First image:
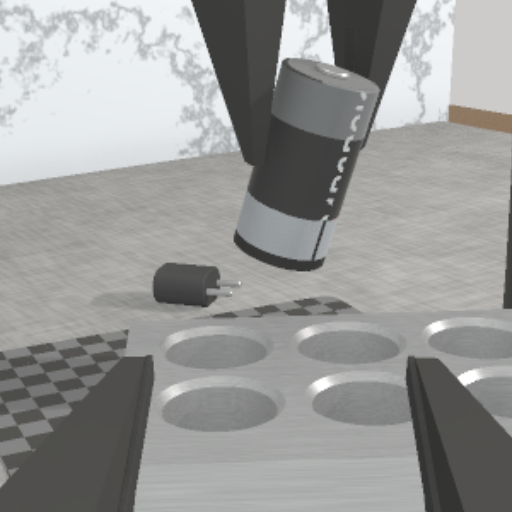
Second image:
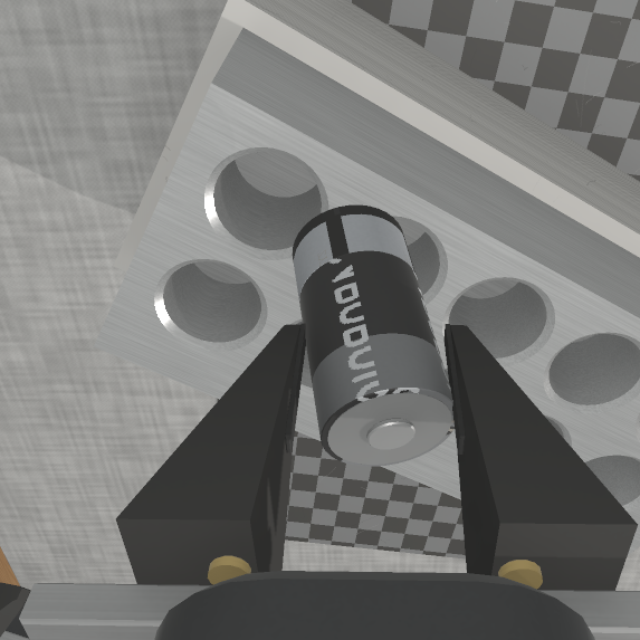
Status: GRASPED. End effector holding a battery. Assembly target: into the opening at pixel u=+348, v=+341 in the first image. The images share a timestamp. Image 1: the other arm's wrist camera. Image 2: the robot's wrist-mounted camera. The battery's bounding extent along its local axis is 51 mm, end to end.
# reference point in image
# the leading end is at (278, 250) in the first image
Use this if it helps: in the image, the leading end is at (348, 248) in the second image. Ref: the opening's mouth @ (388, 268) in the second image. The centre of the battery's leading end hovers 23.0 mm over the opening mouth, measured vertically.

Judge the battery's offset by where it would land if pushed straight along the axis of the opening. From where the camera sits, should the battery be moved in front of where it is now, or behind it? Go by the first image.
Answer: in front

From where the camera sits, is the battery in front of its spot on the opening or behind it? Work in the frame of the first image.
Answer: behind

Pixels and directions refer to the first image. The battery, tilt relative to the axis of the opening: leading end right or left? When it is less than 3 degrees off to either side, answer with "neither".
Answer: left

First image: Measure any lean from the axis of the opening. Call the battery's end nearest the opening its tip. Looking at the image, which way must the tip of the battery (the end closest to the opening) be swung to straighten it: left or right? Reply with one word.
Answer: right

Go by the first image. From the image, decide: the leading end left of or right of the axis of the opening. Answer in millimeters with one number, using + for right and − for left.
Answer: -19.6

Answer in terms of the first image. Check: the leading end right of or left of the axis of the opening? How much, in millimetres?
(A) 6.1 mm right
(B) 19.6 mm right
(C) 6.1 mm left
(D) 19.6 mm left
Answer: D

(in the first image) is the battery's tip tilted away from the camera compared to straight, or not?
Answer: yes

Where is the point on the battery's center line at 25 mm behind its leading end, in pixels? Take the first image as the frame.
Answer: (303, 166)

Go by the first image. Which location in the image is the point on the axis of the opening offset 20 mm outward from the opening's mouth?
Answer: (350, 272)

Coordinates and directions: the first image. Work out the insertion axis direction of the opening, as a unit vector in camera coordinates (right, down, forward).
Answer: [0.02, 0.92, 0.39]

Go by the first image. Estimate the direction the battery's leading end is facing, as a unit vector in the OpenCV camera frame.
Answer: [-0.26, 0.85, 0.46]

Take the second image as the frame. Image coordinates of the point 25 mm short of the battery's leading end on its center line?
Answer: (367, 330)

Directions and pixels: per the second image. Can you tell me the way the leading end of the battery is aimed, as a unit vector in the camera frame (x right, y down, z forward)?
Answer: [-0.16, -0.75, 0.64]

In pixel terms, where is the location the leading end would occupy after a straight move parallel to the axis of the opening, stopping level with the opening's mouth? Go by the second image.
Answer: (351, 202)

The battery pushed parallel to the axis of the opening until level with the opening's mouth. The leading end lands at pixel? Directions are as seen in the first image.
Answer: (278, 328)
